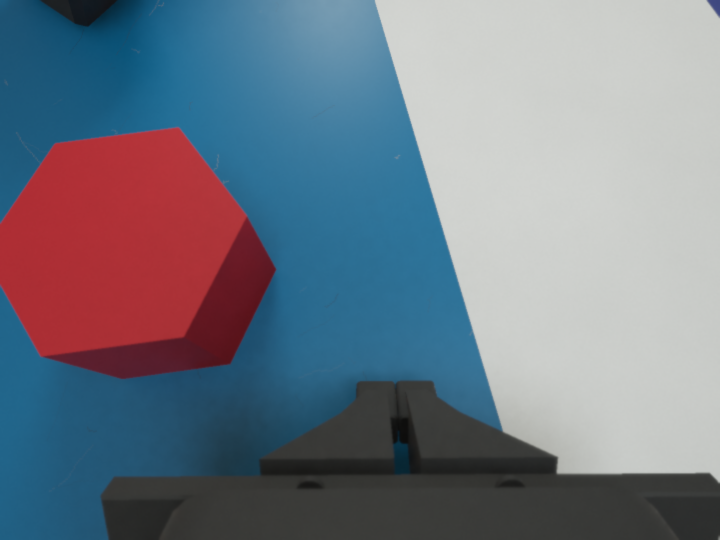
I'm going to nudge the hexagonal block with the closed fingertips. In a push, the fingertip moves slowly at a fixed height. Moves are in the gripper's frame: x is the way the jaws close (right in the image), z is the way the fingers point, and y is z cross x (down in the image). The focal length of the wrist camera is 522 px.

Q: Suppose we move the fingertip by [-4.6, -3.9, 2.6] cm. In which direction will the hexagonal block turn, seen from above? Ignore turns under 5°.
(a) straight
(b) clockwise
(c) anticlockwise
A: c
